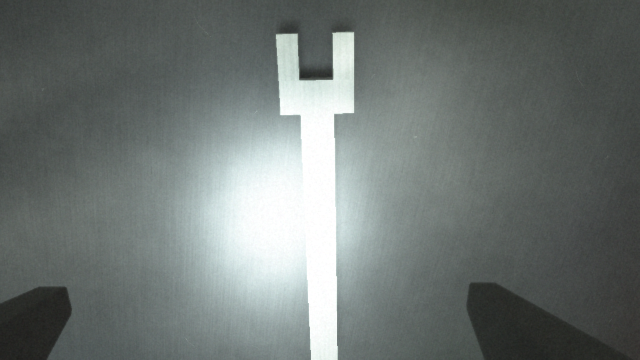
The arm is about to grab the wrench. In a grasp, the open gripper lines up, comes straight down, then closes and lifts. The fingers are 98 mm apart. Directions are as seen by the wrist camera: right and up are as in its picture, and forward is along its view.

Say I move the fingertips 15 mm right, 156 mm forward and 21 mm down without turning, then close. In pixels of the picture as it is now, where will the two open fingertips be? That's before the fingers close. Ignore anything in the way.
[244, 261] and [404, 260]

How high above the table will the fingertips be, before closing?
5 mm

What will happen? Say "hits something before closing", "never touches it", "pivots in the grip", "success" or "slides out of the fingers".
success

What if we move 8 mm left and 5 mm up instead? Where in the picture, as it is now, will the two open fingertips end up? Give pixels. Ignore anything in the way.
[37, 279] and [436, 276]

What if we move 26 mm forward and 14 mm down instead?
[119, 321] and [438, 318]

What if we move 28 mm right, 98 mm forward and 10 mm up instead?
[250, 220] and [456, 219]

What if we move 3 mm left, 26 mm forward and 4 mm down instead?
[109, 288] and [430, 285]

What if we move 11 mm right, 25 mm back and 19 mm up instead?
[52, 236] and [573, 232]

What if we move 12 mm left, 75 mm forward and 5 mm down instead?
[146, 261] and [378, 259]
